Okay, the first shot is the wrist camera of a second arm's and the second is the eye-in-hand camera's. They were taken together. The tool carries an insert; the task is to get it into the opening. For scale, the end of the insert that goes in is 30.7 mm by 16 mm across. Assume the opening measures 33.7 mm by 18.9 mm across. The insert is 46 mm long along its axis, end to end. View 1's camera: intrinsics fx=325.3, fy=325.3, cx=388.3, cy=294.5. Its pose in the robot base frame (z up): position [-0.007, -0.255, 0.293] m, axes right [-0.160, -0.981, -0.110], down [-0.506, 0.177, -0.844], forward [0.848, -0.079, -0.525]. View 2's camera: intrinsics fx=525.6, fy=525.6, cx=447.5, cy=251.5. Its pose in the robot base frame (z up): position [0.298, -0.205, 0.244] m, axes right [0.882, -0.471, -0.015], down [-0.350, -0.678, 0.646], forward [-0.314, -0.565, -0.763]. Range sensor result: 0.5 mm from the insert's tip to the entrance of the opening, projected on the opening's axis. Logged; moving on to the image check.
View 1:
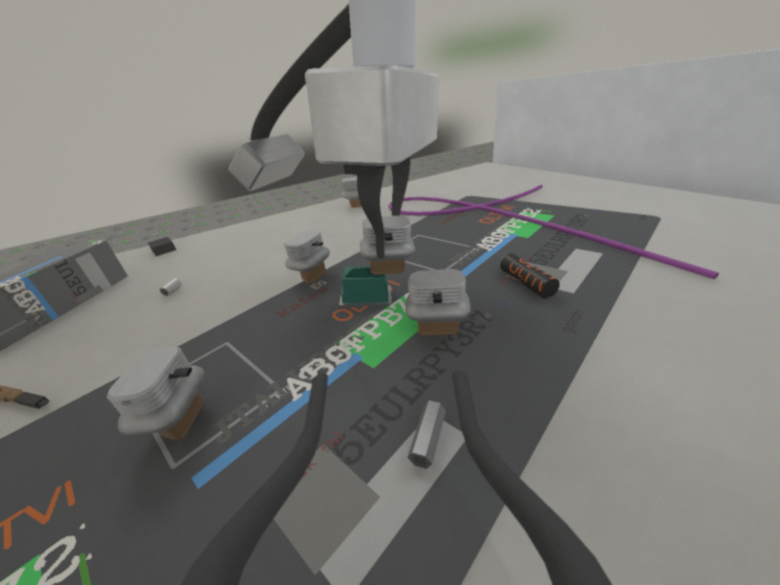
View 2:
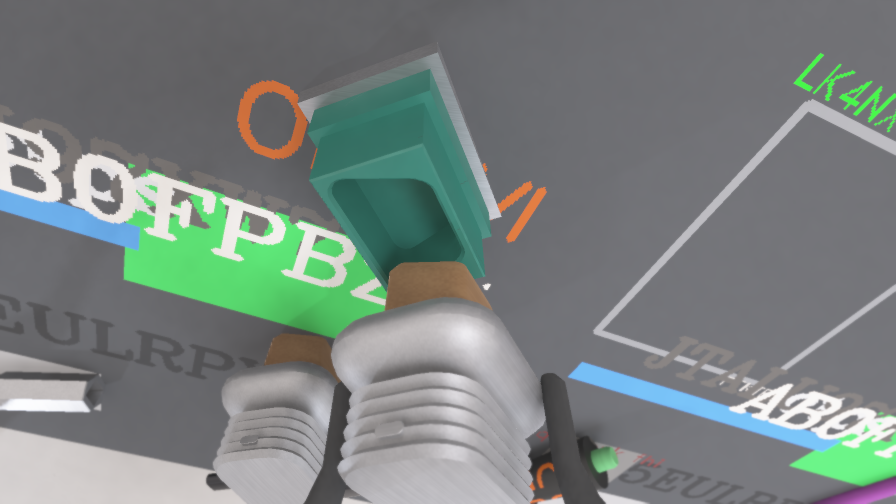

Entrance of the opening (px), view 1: (364, 272)
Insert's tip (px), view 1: (387, 269)
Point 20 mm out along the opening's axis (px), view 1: (363, 252)
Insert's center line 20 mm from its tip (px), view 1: (386, 250)
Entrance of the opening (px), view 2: (405, 233)
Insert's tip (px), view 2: (450, 292)
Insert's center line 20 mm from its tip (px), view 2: (447, 368)
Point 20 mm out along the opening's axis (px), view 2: (400, 309)
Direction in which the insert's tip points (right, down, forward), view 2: [0.03, -0.73, 0.69]
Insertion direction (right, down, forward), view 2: [-0.02, -0.71, 0.70]
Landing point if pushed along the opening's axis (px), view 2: (450, 291)
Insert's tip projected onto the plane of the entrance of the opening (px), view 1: (387, 270)
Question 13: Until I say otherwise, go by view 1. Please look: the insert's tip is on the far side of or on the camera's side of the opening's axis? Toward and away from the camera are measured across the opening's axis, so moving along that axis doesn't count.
Far side
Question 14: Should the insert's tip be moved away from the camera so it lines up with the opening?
No
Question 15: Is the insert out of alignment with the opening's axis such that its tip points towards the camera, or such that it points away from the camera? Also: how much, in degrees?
3 degrees away
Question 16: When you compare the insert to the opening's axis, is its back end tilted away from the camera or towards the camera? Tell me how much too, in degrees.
3 degrees towards
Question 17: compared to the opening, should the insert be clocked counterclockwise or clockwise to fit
clockwise
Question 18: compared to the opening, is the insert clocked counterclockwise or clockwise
counterclockwise
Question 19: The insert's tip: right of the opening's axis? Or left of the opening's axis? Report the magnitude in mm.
20.7 mm right
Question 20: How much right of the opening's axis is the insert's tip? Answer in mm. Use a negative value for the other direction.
20.7
